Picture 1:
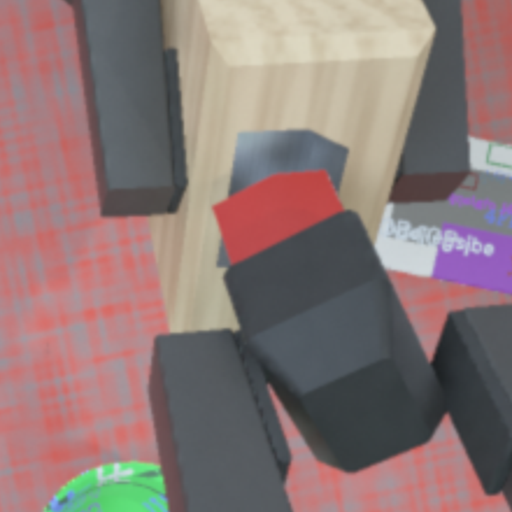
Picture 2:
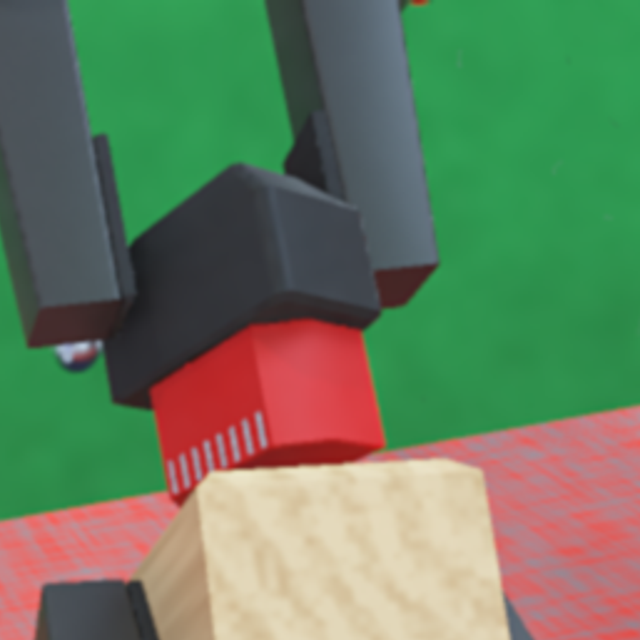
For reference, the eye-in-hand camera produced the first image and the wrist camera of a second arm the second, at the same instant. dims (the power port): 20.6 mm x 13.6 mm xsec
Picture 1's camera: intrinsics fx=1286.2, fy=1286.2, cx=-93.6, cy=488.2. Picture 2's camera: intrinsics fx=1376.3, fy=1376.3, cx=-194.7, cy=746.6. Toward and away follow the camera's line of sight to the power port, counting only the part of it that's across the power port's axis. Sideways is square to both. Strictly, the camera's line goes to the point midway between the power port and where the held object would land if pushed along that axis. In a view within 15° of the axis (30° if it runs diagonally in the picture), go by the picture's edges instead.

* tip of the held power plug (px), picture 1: (292, 233)
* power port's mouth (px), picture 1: (281, 200)
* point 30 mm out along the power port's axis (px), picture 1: (335, 373)
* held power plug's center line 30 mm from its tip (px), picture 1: (366, 415)
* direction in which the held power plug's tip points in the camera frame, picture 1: [-0.06, -0.76, 0.64]
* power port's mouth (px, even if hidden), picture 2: (273, 538)
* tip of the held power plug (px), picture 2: (263, 481)
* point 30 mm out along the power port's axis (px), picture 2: (238, 269)
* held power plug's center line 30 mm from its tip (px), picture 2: (212, 217)
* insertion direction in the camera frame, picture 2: [0.06, 0.98, -0.19]
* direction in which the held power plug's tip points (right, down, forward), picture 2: [0.12, 0.97, -0.19]
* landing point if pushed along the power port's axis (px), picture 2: (271, 539)
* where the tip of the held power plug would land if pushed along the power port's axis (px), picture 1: (282, 201)

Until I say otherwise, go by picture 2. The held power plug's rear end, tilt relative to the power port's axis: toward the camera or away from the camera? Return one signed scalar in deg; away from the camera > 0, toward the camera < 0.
-1

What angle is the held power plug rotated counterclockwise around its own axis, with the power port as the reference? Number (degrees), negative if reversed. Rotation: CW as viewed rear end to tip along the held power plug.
30

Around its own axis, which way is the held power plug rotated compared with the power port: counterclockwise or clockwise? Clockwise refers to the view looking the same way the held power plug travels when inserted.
counterclockwise
